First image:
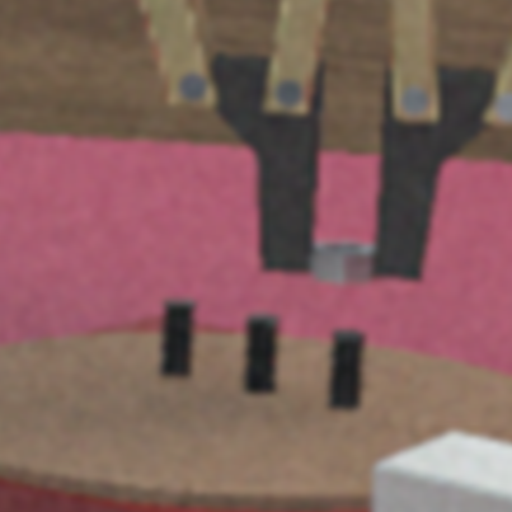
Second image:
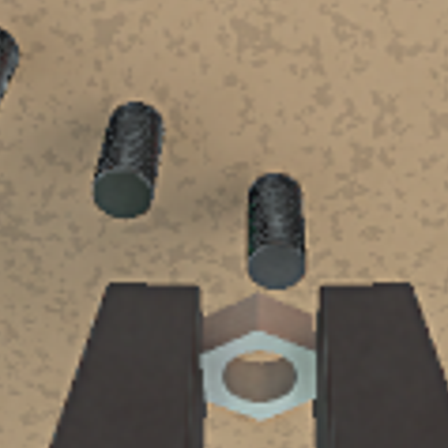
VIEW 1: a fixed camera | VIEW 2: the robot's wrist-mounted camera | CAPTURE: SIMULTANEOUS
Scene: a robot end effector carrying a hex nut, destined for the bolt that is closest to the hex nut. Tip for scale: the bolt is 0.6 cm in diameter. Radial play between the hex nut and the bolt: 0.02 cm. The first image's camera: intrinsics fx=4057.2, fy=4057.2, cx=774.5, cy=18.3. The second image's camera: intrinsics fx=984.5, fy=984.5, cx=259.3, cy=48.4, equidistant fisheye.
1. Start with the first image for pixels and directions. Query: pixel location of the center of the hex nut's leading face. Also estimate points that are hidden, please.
(341, 278)
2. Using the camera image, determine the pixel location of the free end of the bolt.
(348, 332)
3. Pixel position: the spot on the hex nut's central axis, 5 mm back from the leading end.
(343, 247)
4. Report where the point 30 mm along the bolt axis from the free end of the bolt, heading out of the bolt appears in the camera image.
(360, 150)
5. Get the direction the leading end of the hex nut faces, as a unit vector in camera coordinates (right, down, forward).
[-0.07, 0.99, 0.13]
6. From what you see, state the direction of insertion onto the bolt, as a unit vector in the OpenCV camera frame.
[-0.07, 0.99, 0.13]
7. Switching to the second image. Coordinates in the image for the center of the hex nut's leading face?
(259, 337)
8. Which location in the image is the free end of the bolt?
(276, 268)
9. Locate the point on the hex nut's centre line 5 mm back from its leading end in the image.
(259, 376)
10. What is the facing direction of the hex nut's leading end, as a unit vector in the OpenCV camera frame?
[0.00, -0.44, 0.90]
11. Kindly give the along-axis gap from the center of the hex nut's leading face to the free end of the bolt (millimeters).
9.0 mm
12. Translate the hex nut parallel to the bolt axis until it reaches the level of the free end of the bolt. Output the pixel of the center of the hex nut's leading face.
(259, 273)
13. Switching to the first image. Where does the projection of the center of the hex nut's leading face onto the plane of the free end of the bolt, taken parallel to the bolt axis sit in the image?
(338, 332)
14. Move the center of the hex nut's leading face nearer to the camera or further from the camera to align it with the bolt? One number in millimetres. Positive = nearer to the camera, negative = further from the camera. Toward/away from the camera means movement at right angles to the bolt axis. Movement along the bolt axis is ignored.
-0.6
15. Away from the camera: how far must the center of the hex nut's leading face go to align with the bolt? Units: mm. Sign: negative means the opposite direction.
0.6
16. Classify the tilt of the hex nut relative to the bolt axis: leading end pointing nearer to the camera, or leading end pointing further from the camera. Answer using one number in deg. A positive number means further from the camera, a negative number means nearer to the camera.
0
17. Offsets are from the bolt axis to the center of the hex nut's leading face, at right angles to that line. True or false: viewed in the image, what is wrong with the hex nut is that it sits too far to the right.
False
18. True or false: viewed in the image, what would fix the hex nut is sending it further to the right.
True
